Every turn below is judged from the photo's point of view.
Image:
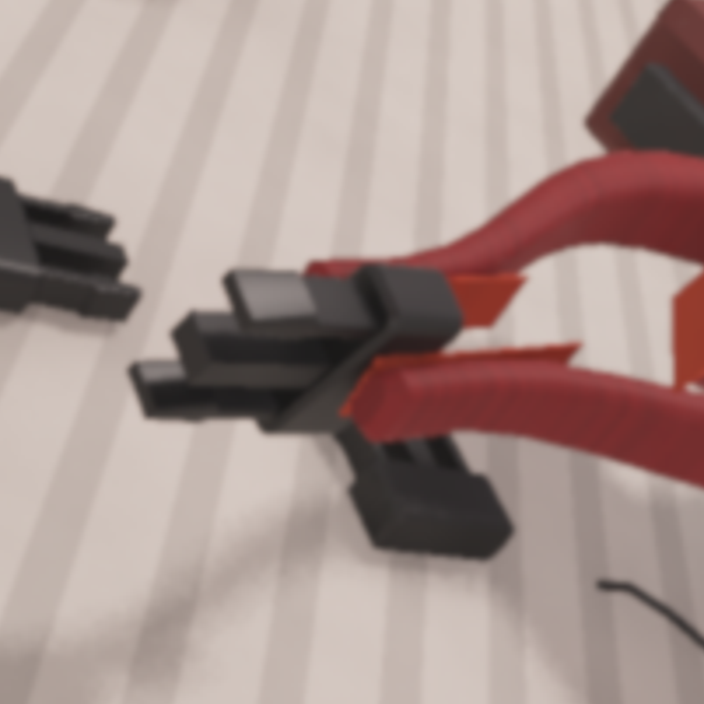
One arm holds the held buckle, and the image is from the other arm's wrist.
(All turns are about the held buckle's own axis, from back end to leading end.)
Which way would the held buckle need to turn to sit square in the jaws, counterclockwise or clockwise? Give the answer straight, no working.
counterclockwise

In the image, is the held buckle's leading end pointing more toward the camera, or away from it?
toward

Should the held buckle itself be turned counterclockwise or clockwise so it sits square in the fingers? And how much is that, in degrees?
12° counterclockwise
